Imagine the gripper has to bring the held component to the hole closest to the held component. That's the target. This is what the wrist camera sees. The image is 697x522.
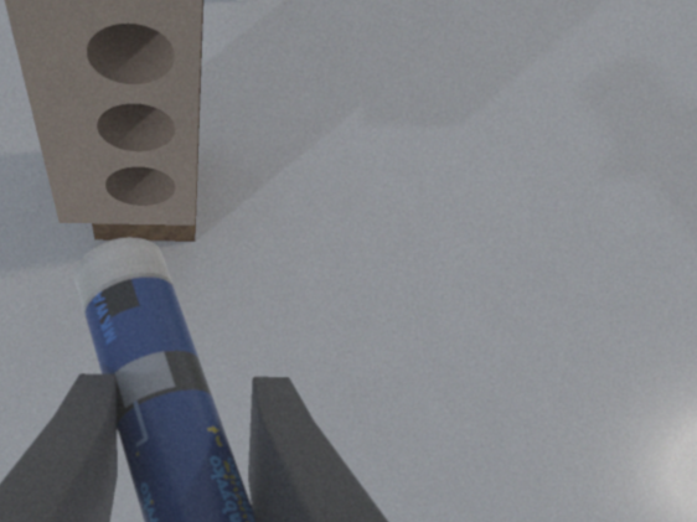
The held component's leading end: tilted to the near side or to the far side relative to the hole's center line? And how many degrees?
Far side, 7°
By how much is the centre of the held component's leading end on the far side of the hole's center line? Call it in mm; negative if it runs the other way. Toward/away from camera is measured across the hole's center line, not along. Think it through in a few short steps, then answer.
Leading end at [117, 262], hole at [130, 55]
Gap along the axis ≈ 45.1 mm
Pushed straight in, it lands at [127, 80]
Its miss has a component of 25.8 px to the far side
Scale that way ≈ 3.16 px/mm
Offset = 25.8 / 3.16 = 8.2 mm
Final answer: 8.2
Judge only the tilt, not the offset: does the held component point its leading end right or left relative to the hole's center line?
Left
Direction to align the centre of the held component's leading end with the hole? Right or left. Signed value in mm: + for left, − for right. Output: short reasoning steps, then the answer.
Leading end at [117, 262], hole at [130, 55]
Gap along the axis ≈ 45.1 mm
Pushed straight in, it lands at [127, 80]
Its miss has a component of 1.6 px left
Scale that way ≈ 4.68 px/mm
Offset = 1.6 / 4.68 = 0.3 mm
Final answer: -0.3
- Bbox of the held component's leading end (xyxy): [77, 237, 155, 285]
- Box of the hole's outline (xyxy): [86, 23, 174, 84]
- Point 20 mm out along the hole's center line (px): [126, 132]
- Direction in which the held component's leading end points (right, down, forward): [-0.30, -0.82, 0.49]
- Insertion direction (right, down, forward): [0.01, -0.90, 0.44]
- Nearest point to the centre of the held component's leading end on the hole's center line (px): [120, 242]
